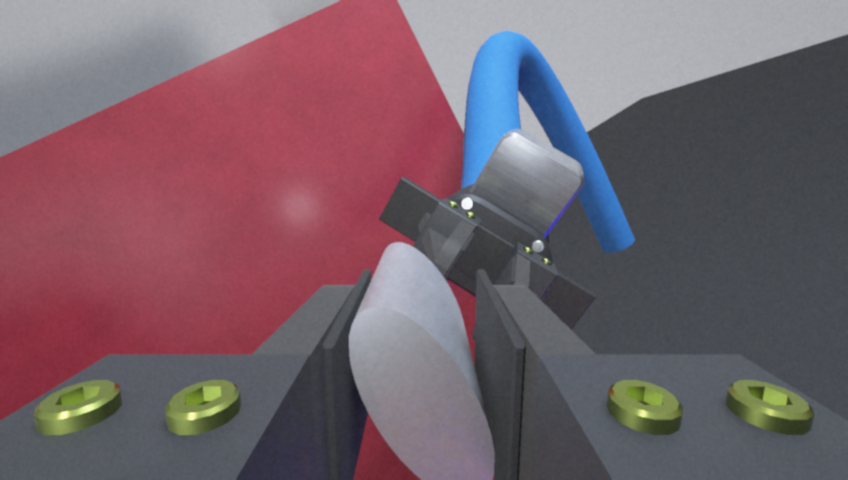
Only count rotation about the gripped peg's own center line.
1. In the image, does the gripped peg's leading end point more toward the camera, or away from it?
away
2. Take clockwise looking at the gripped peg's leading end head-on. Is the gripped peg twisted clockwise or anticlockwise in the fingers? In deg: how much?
clockwise, 29°
